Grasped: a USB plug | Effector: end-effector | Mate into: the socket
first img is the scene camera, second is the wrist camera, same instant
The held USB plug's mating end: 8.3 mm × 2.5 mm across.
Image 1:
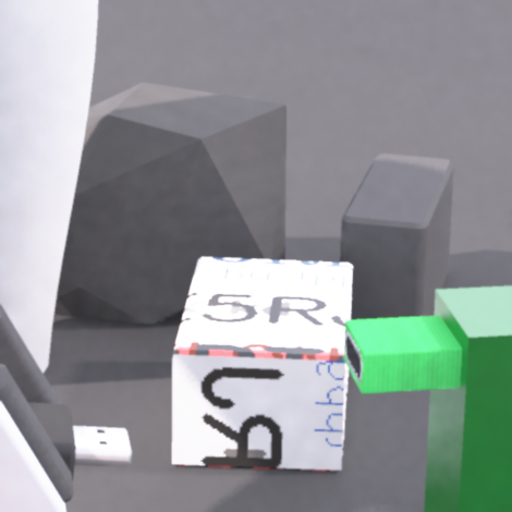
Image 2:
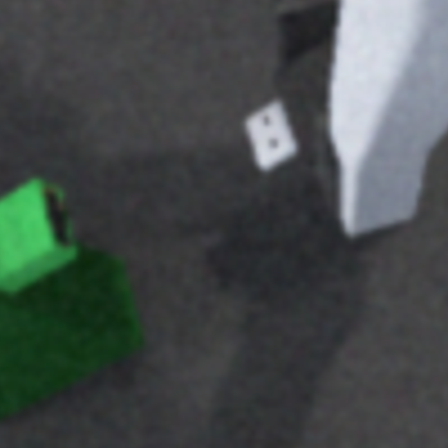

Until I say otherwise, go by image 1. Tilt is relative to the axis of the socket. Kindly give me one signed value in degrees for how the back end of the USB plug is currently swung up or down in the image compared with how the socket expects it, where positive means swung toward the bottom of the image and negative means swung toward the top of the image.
-7°

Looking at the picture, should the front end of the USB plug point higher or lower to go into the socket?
higher

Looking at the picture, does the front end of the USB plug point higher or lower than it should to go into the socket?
lower

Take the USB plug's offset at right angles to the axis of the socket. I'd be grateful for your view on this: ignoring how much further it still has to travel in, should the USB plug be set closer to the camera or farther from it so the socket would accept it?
closer

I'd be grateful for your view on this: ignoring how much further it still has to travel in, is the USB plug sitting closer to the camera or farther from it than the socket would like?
farther

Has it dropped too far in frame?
Yes

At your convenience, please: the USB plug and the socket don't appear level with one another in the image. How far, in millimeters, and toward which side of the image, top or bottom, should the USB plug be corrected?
Toward the top, 10 mm
